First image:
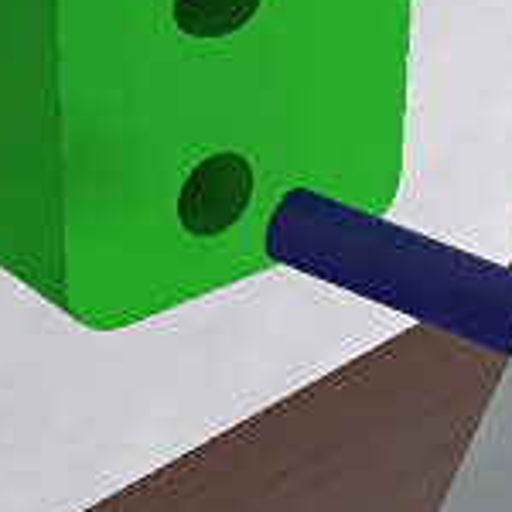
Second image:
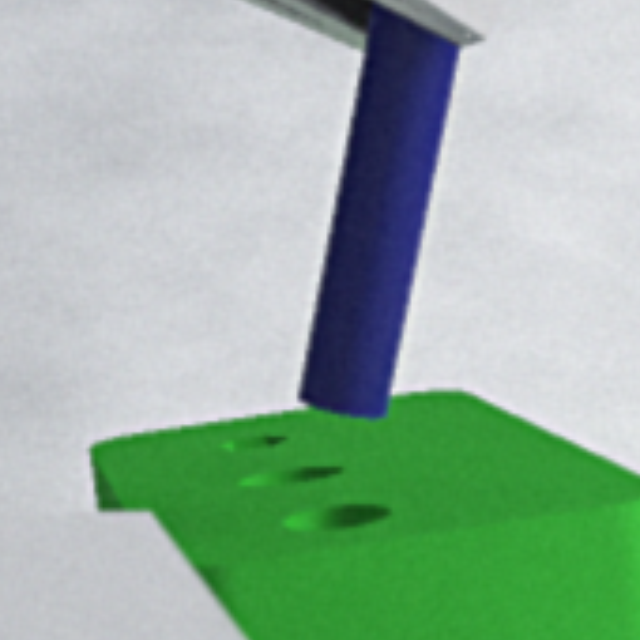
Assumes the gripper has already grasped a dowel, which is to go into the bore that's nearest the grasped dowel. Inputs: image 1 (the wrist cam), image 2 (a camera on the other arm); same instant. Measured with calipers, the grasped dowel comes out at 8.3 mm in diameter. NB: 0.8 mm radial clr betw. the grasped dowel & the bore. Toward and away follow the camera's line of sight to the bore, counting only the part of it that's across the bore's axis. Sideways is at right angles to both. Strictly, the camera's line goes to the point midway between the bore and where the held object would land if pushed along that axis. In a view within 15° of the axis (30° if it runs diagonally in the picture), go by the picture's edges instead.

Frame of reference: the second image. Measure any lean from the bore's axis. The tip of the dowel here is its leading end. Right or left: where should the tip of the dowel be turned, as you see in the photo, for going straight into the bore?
right
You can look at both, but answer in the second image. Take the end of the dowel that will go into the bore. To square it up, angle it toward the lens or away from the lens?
Toward the lens
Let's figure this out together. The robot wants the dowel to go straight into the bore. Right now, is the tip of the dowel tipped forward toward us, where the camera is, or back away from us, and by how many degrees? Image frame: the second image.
Back away from us, 3 degrees.
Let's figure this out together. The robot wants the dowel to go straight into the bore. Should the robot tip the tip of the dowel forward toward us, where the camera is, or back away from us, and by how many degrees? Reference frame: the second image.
Forward toward us, 3 degrees.
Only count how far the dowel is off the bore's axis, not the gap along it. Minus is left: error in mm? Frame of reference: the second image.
1.6 mm
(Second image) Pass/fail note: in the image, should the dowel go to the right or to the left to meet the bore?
To the left
